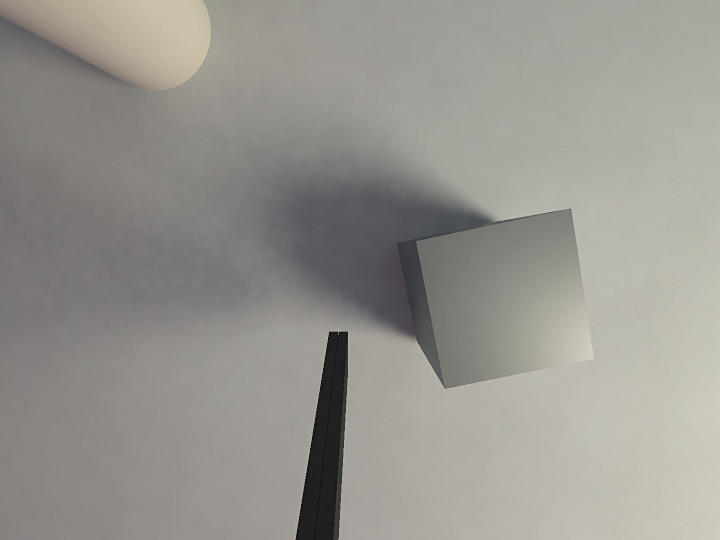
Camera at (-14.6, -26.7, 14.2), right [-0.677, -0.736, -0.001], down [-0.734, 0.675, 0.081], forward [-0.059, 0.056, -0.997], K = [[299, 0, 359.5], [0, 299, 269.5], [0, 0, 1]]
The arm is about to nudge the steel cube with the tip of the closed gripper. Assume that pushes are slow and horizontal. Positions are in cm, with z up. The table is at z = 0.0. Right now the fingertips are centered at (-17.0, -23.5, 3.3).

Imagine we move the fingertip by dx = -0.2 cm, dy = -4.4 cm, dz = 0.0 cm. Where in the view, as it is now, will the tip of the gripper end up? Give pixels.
(430, 275)

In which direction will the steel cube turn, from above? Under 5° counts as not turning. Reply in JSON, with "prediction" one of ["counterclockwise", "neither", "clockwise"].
{"prediction": "clockwise"}

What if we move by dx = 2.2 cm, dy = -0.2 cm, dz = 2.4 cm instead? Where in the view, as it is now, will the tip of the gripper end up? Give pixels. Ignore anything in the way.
(285, 320)

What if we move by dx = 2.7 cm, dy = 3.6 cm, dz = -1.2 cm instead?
(233, 351)
